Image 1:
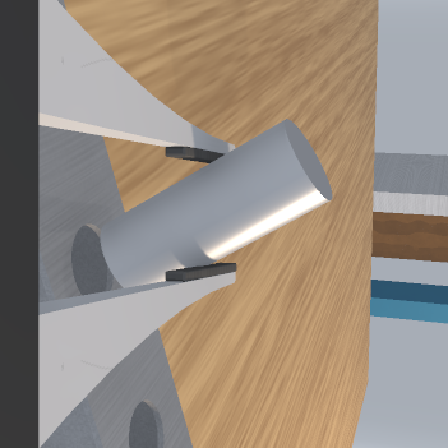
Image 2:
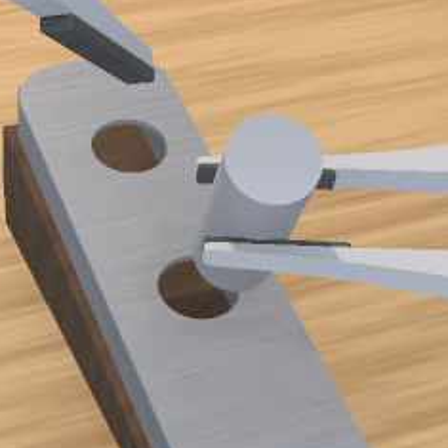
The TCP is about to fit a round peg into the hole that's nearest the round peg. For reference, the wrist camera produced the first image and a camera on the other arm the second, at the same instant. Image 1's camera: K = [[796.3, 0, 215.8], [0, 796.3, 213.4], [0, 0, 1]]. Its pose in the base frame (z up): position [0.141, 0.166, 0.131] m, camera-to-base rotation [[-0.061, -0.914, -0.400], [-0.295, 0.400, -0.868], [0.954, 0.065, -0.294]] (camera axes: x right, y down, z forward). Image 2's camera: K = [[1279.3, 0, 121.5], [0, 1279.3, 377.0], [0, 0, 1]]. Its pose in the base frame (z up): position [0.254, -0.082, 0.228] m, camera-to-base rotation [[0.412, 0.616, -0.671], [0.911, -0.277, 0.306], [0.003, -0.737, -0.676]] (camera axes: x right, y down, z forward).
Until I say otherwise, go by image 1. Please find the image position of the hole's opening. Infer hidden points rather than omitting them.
(93,264)
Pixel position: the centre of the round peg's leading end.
(127,260)
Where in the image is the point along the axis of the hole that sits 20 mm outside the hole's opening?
(174,253)
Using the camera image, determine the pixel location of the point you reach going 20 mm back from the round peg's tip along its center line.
(205,216)
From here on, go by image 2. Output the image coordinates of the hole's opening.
(198,286)
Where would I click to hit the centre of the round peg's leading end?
(234,252)
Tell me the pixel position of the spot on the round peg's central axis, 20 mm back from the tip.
(250,213)
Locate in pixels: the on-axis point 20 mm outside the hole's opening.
(210,224)
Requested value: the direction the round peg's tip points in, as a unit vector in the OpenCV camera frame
[-0.08, 0.28, 0.96]
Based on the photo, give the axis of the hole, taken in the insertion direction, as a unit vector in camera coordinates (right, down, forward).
[-0.08, 0.58, 0.81]
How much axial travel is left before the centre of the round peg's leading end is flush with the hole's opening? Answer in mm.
12 mm
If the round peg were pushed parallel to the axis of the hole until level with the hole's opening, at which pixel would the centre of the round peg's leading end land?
(226,287)
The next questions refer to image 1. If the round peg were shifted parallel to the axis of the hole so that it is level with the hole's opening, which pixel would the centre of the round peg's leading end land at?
(79,266)
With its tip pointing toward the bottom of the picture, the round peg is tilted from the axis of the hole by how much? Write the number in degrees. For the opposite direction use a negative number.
19
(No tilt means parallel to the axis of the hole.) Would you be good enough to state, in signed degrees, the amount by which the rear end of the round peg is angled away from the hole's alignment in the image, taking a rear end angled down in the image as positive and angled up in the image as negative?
-19°
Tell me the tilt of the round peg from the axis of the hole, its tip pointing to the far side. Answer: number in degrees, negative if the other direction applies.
0
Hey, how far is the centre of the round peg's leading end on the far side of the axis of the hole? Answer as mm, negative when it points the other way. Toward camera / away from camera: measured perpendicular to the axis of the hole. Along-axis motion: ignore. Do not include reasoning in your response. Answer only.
-6
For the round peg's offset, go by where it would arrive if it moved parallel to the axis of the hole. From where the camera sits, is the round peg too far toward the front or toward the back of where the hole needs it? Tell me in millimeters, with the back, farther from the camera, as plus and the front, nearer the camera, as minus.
-6 mm
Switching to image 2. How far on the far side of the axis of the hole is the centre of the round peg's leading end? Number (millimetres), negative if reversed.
1
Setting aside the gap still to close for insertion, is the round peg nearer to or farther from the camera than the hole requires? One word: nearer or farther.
farther
